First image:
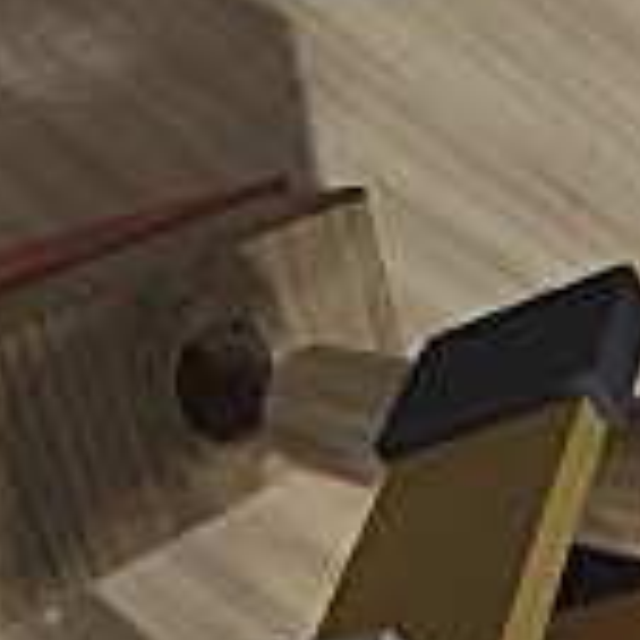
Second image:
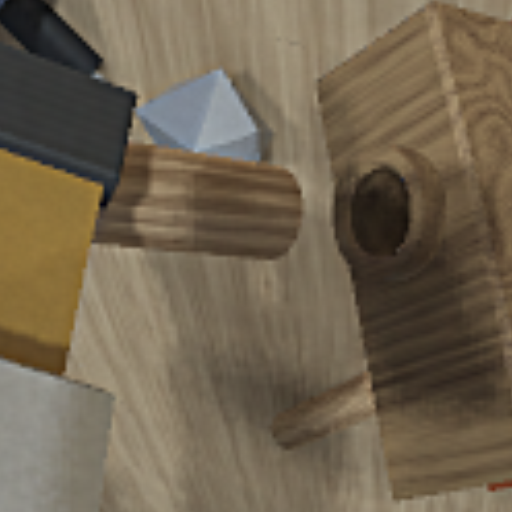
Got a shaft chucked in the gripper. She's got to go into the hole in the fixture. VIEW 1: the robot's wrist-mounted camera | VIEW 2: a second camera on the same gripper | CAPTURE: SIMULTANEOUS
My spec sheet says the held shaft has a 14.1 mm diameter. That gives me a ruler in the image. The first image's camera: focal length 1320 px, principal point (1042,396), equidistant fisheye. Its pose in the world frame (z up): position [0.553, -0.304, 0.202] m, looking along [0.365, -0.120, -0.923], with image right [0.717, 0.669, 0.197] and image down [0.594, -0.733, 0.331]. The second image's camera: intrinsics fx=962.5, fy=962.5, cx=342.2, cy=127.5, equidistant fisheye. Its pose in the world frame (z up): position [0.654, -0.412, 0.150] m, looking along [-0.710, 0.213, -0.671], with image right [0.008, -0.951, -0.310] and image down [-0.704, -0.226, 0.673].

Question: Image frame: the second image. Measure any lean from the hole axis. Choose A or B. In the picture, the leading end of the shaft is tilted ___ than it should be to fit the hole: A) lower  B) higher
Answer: A

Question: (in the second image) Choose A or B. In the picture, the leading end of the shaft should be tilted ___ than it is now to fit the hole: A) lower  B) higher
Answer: B

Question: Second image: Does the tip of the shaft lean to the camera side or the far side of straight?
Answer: It leans to the far side, by 3°.

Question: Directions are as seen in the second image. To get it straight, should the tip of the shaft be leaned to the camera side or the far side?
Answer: Lean it 3° to the camera side.

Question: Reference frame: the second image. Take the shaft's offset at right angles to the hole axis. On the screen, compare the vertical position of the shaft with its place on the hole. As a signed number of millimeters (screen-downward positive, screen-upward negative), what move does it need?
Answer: -1.2 mm

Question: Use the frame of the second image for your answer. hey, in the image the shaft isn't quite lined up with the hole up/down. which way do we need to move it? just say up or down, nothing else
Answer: up

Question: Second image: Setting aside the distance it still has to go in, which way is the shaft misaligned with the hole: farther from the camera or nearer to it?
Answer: Nearer

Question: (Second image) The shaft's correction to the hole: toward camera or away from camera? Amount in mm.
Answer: Away from camera, 1.8 mm.
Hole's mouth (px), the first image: (229,381)
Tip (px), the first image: (314,407)
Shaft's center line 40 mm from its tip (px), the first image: (563,460)
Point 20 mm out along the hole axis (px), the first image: (312,390)
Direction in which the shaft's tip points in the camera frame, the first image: [-0.91, -0.11, 0.39]
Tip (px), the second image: (271,212)
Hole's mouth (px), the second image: (375,212)
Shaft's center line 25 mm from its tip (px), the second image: (128,194)
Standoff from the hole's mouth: 22.4 mm
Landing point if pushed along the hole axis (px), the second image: (382,219)
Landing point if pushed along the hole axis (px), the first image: (221,396)
